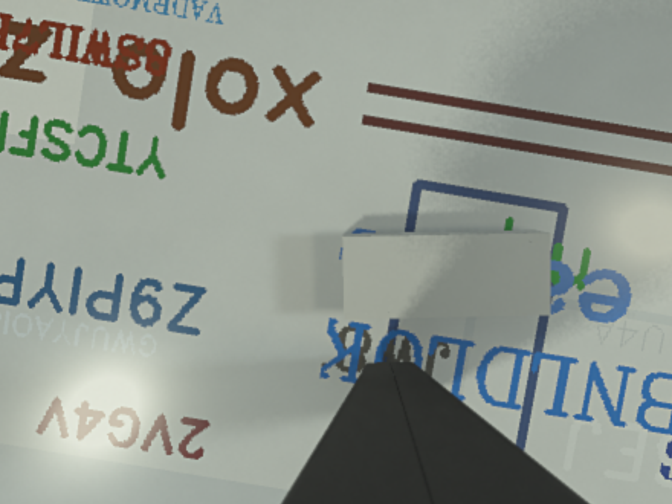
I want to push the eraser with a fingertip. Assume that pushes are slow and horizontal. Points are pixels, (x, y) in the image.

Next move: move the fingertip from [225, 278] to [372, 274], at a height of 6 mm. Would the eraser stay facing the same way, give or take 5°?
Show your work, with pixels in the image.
In the image, it goes mostly right.
The center of mass is at [443, 272].
The push's line passes through the center of mass.
Pushing right, through the center of mass, slides it with almost no turn.
Answer: Yes
